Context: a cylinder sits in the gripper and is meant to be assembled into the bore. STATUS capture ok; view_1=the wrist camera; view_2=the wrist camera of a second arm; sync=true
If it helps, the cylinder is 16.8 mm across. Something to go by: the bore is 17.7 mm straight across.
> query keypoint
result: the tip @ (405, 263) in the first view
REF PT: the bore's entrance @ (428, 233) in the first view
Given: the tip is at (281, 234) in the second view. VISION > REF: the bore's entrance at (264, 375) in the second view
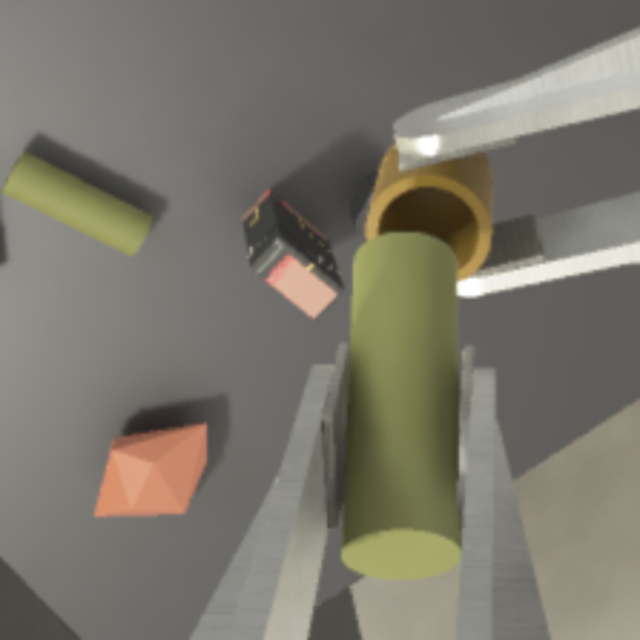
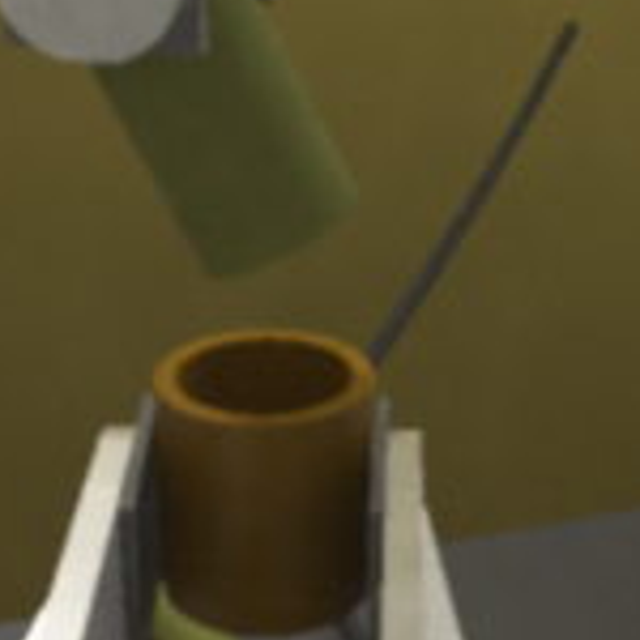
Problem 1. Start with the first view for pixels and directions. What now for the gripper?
Swing the cylinder's rear end 7.0° left and 26.4° towards the camera, pivoting on its tip. Move the cylinder 3.0 mm right and 0.6 mm away from the camera. Then push it straight in.
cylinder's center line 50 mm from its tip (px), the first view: (401, 549)
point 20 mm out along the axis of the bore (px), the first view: (420, 286)
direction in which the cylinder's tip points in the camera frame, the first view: [-0.02, -0.80, 0.60]
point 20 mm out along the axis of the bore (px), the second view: (260, 184)
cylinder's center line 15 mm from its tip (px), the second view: (208, 98)
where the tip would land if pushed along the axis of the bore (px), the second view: (283, 364)
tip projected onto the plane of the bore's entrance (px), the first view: (411, 227)
